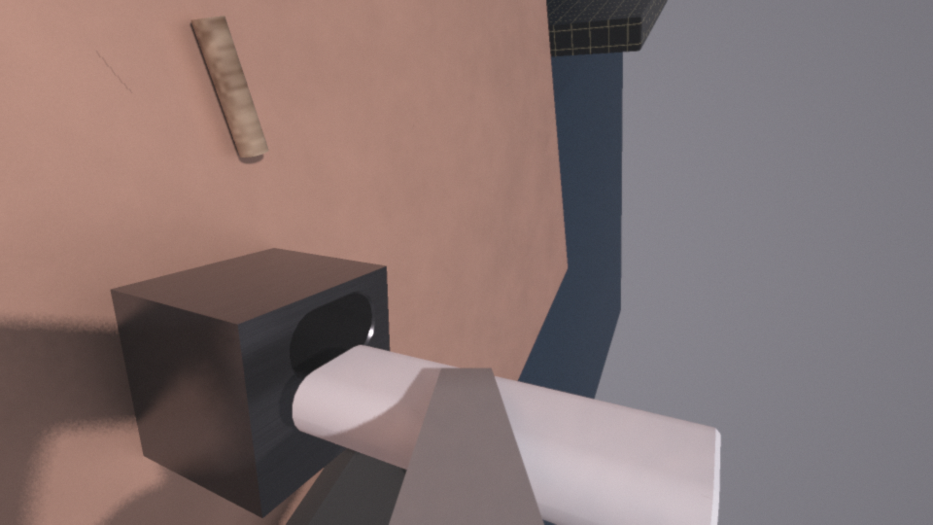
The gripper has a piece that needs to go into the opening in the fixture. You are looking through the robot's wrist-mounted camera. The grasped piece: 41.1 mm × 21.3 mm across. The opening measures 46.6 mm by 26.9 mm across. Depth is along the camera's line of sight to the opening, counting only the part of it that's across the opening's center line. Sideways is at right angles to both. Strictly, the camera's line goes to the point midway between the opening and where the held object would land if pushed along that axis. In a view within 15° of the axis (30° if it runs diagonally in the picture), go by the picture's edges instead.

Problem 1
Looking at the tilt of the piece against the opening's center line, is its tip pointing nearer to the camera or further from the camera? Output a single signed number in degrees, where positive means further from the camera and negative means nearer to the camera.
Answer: 1

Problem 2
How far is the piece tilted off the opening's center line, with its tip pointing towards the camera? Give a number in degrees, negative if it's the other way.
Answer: -1

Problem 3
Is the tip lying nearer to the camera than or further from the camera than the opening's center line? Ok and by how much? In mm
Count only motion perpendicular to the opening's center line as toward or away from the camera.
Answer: 10.2 mm nearer

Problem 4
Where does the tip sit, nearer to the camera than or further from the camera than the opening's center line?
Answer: nearer

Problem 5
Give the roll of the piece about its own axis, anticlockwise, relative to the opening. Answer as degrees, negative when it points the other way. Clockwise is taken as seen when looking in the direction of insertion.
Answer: 1

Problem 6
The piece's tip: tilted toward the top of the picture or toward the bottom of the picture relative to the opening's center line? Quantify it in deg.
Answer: 1° down
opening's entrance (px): (337, 333)
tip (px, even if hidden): (334, 385)
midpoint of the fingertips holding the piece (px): (466, 409)
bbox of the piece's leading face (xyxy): [292, 348, 369, 427]
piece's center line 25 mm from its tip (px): (392, 402)
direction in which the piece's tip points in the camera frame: [-0.88, -0.11, 0.45]
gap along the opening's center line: 15.1 mm
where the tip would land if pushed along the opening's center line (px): (303, 375)
